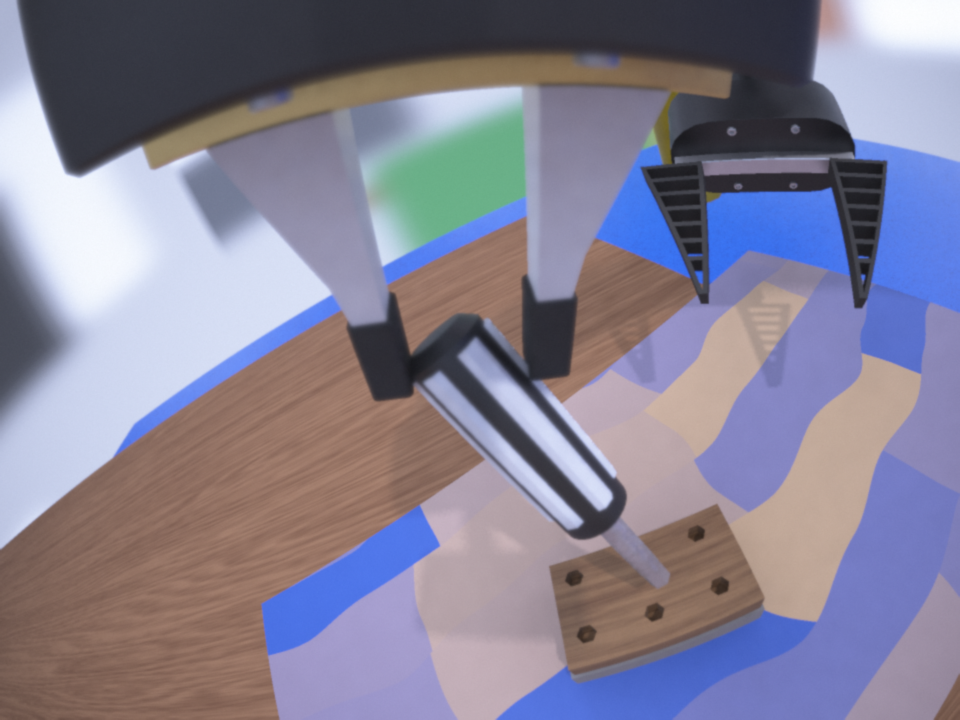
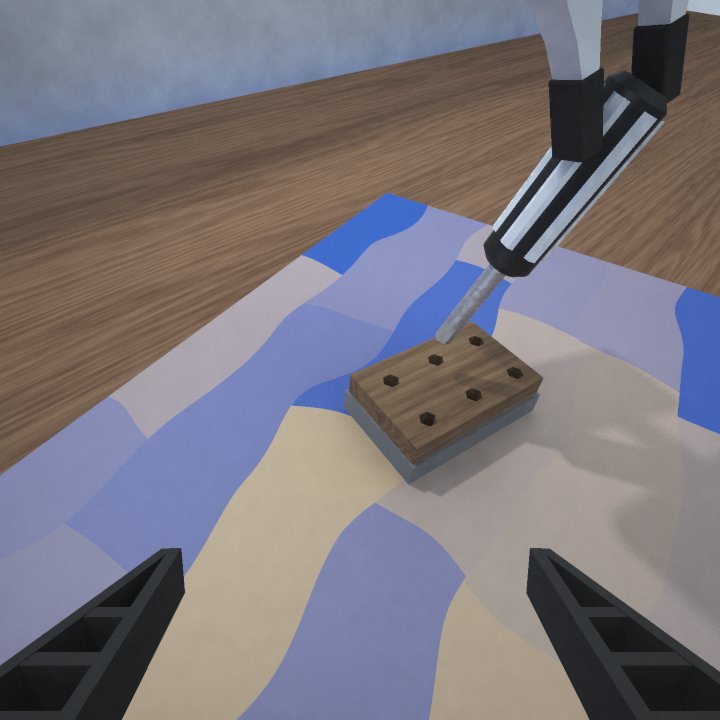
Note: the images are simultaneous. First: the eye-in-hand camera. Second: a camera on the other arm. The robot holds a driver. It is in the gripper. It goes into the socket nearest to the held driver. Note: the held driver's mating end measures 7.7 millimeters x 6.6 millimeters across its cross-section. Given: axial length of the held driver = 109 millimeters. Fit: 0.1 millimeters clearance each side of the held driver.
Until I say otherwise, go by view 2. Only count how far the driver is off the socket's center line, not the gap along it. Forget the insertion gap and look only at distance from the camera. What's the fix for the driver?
Move it away from the camera.
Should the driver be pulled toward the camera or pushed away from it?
pushed
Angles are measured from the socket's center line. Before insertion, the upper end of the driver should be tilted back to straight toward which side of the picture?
Left
